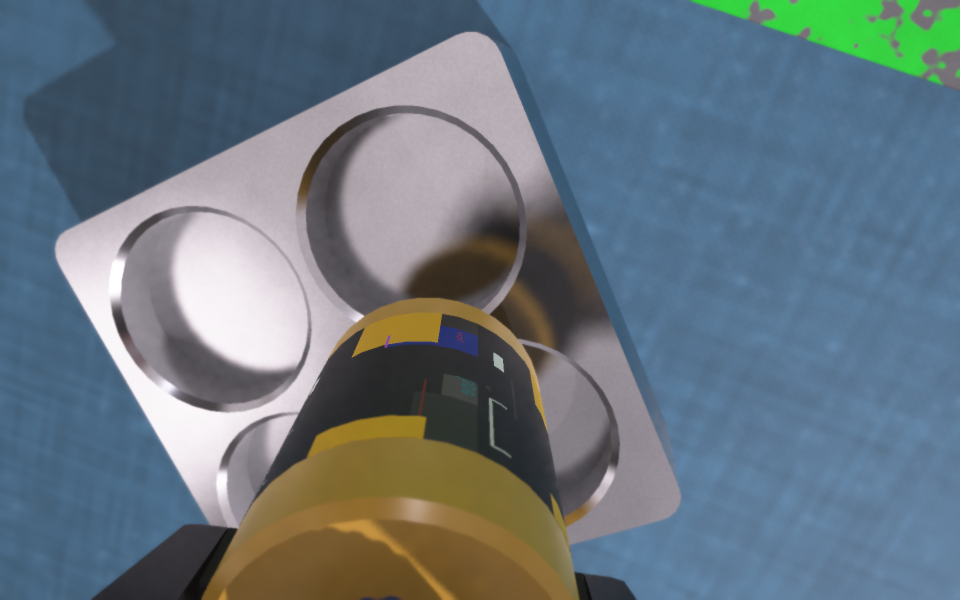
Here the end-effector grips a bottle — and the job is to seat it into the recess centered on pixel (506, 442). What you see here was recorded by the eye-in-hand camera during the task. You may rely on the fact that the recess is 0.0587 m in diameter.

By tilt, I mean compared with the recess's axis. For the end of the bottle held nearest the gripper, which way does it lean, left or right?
right

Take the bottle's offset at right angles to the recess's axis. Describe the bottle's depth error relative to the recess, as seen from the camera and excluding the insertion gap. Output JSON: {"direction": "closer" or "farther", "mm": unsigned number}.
{"direction": "closer", "mm": 10.3}

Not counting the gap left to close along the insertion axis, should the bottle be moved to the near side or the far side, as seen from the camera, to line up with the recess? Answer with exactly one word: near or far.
far

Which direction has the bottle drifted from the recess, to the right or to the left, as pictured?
It has drifted to the left.

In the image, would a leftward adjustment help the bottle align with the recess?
No
